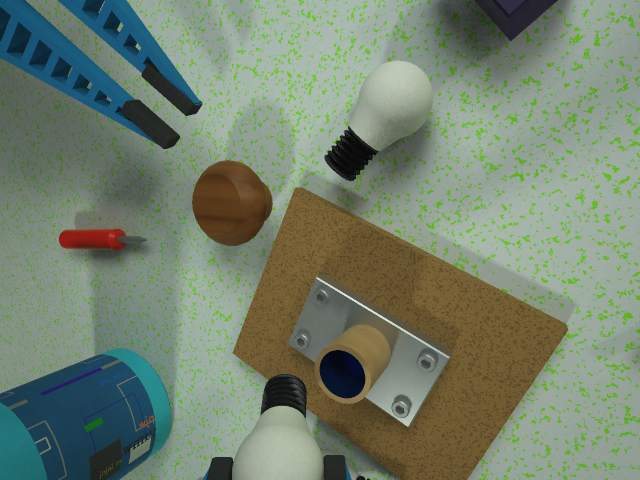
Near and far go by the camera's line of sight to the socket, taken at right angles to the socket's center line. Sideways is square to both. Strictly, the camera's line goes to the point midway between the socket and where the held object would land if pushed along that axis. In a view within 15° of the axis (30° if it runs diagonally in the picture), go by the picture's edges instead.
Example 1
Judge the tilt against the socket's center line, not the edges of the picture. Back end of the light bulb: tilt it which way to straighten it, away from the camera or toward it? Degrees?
Away from the camera, 7.2°

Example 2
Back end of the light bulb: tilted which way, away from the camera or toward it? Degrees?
Toward the camera, 7.2°

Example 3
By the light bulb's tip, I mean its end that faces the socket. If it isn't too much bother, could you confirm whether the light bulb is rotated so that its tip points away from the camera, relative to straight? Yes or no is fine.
Yes

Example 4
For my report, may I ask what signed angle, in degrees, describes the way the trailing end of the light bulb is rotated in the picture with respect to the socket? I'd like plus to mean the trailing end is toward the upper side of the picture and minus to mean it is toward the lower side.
-30.2°

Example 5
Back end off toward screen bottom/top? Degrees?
Toward screen bottom, 30.2°

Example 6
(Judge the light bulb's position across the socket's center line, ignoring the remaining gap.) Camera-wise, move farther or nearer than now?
Nearer

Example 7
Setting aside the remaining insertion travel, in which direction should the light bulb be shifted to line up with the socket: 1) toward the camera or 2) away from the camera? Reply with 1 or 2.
1

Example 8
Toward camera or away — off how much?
17.4 mm away from the camera.
